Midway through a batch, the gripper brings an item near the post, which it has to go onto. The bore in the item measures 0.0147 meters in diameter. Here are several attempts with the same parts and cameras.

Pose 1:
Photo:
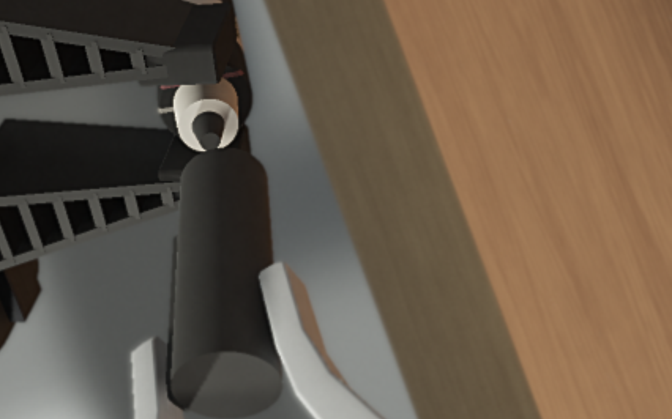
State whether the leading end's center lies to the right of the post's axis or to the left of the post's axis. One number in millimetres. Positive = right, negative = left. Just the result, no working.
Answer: 1.7
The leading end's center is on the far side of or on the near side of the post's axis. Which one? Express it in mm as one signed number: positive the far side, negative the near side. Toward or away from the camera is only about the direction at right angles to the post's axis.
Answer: 3.4
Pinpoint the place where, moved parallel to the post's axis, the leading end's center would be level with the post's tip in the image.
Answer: [220, 154]
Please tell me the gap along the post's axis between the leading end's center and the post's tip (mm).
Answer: 9.8

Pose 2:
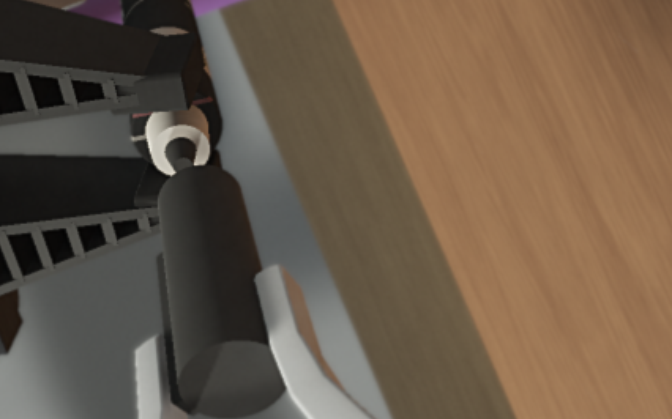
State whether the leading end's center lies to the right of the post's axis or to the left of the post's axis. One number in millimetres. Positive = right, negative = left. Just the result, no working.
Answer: 2.2
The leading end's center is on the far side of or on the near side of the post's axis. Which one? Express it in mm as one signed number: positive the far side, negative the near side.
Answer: 2.4
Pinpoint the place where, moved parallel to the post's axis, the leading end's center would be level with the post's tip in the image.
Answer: [195, 174]
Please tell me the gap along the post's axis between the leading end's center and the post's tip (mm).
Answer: 10.3

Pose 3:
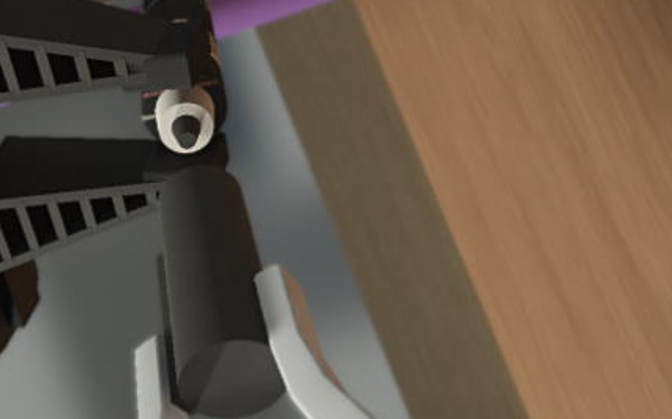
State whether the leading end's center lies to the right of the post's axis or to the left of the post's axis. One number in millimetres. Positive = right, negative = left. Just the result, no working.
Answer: 1.6
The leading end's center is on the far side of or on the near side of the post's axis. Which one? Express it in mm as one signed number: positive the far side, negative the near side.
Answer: 0.6
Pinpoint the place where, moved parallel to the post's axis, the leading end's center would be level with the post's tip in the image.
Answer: [194, 142]
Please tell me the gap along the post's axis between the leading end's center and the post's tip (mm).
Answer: 25.4

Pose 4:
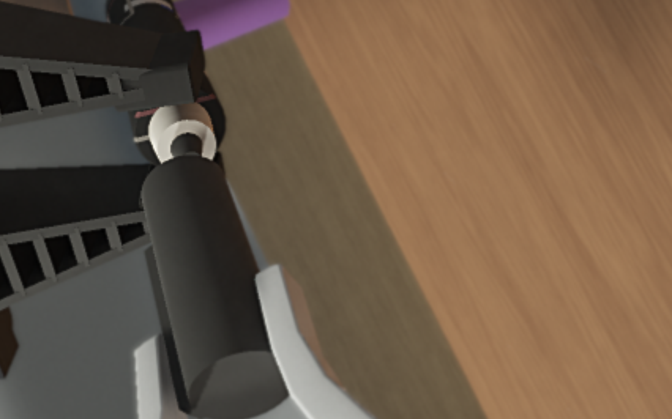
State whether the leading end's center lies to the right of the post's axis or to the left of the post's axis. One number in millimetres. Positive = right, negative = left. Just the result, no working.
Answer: -3.2
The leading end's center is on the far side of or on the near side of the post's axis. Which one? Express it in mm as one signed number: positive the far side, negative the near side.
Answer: 1.3
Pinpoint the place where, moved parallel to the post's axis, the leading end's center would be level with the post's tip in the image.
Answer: [178, 171]
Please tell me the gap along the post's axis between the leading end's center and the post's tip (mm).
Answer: 8.2

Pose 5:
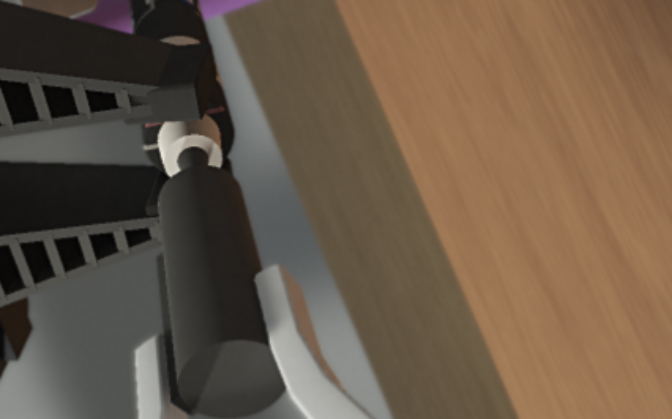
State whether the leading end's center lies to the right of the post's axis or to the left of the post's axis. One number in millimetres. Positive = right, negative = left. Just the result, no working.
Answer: 0.0
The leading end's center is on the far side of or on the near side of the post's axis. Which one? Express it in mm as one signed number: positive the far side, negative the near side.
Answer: 0.0
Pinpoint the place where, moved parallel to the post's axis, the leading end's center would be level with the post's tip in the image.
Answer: [195, 175]
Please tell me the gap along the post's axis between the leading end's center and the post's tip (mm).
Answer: 9.8

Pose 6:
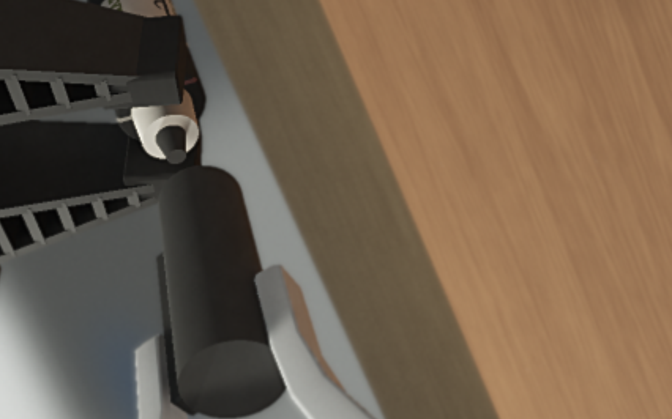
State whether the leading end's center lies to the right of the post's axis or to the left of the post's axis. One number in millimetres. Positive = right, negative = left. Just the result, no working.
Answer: 2.0
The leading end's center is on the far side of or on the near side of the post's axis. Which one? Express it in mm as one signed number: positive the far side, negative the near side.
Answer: -1.9
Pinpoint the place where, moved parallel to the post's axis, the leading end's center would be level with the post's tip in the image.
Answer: [183, 147]
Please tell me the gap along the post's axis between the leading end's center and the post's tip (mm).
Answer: 16.0

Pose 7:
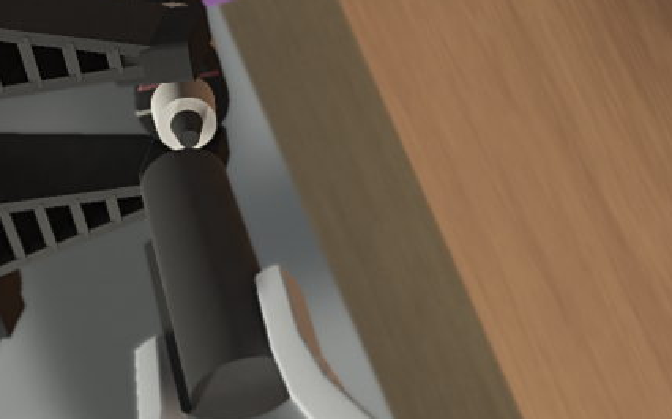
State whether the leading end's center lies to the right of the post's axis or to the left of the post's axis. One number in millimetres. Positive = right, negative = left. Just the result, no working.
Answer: -2.7
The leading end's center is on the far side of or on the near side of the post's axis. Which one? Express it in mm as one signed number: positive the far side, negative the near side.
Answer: 2.7
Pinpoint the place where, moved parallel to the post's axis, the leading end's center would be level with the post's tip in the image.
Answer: [178, 152]
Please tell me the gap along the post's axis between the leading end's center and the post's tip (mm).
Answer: 11.4

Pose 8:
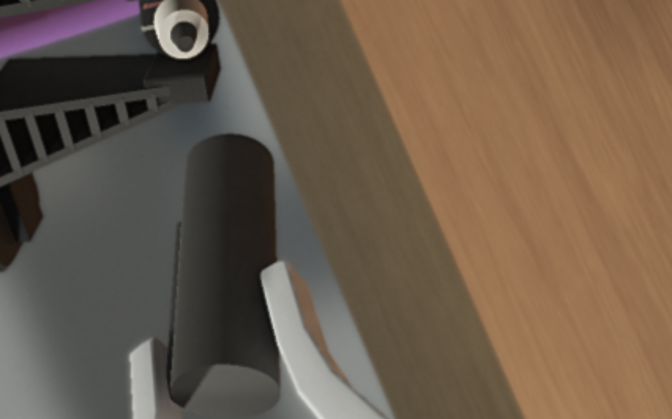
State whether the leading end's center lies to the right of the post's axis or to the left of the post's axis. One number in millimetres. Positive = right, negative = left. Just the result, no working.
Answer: 3.4
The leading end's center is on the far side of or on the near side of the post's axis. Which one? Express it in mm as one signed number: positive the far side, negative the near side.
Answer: 2.2
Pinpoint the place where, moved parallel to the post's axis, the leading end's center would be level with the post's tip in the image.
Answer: [200, 49]
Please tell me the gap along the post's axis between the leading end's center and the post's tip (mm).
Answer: 57.0
